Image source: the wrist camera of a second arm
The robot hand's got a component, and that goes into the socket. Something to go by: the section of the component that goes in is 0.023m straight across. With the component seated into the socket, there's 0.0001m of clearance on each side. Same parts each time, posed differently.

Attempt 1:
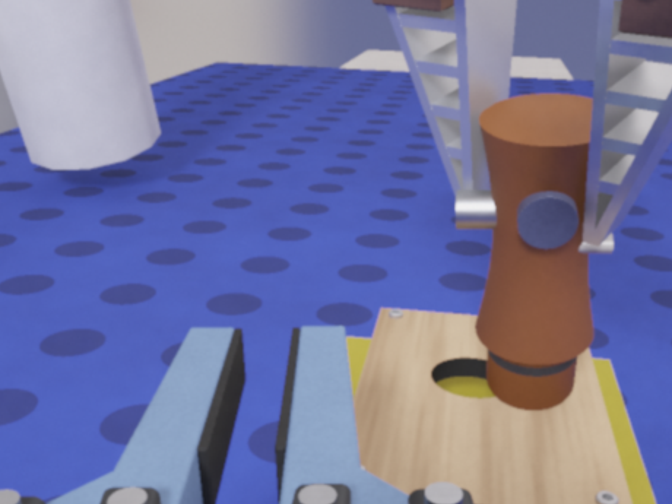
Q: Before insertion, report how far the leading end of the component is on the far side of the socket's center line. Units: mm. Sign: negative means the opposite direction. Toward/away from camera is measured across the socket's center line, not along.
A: -4
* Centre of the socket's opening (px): (472, 376)
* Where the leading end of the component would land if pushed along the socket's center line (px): (528, 390)

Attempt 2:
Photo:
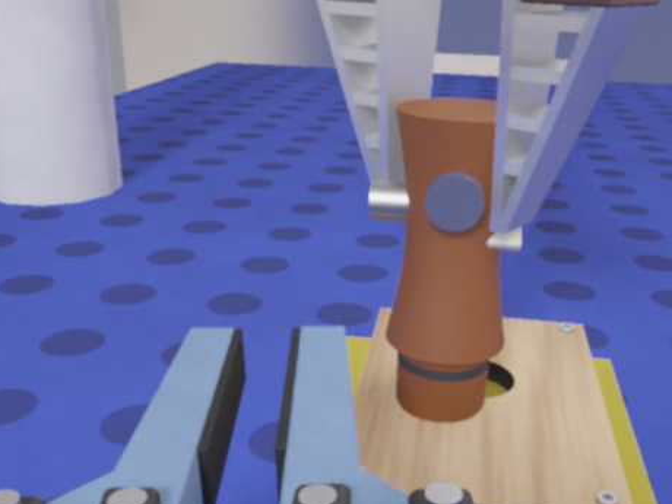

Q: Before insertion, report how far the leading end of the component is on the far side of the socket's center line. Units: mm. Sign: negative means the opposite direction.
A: -16
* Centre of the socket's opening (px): (472, 376)
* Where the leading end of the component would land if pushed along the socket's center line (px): (439, 403)

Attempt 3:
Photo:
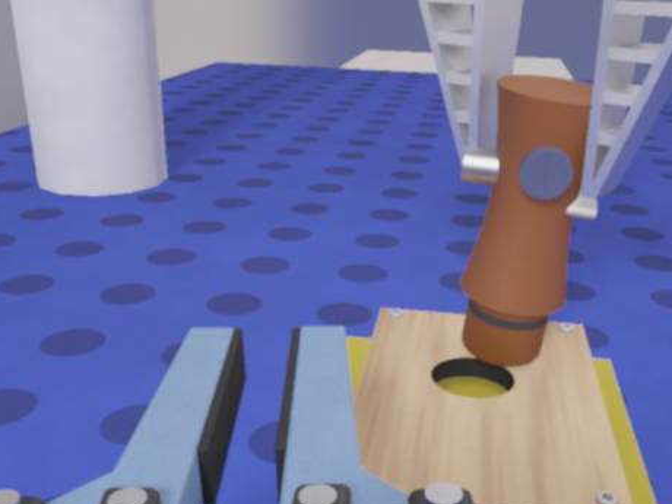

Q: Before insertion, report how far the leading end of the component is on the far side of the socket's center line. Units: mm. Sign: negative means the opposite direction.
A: 14
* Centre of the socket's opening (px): (472, 376)
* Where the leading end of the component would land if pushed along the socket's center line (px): (498, 356)

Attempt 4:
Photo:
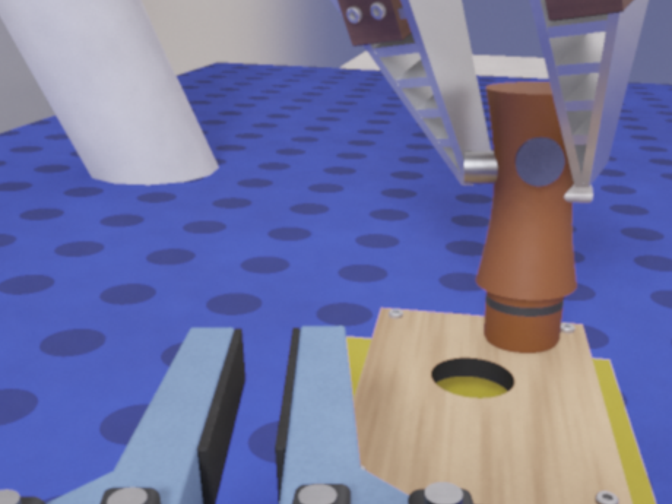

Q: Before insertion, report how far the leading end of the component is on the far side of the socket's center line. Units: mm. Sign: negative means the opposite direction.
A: 27
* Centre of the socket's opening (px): (472, 376)
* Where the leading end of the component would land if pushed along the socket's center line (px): (520, 340)

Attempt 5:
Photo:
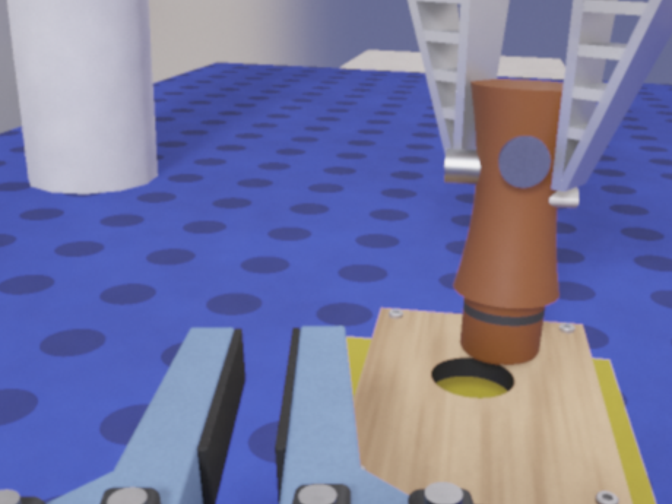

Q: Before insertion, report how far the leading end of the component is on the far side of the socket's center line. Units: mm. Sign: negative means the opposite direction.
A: 14
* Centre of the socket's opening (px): (472, 376)
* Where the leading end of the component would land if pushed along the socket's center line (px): (498, 357)

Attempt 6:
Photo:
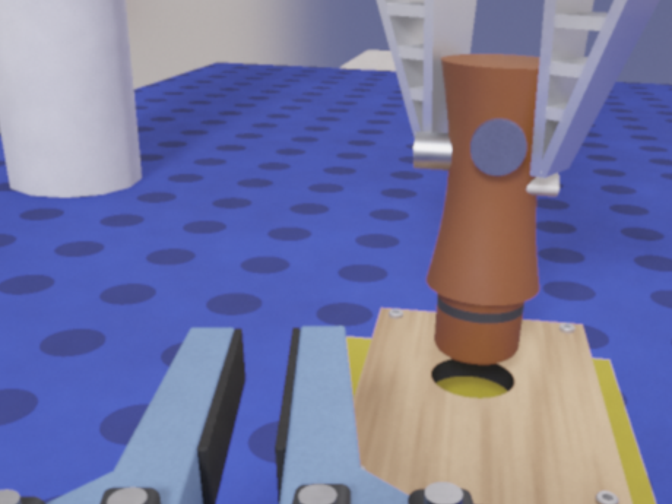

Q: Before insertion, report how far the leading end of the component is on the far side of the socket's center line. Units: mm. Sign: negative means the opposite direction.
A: 0
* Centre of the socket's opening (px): (472, 376)
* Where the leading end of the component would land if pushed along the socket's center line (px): (472, 376)
